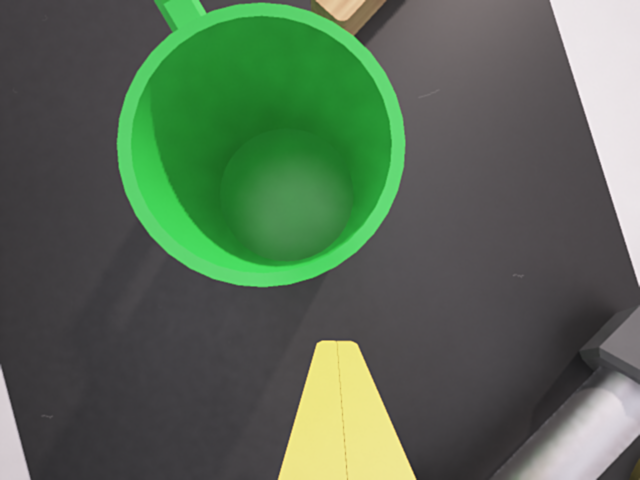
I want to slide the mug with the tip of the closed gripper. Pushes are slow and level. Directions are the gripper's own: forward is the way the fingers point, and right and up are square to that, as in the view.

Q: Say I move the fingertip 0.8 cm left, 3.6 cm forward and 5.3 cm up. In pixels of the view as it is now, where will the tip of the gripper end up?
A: (319, 181)

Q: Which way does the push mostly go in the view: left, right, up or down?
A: up

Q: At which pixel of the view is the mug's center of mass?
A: (273, 169)

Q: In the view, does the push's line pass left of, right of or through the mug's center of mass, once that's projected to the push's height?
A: Right of it

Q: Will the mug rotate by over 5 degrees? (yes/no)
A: yes

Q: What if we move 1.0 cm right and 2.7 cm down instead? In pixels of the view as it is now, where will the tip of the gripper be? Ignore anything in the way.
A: (355, 385)

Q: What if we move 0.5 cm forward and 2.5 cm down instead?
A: (332, 372)

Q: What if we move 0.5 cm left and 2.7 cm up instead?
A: (325, 292)

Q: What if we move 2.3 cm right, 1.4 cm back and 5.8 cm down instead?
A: (380, 454)

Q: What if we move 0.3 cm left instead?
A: (328, 344)
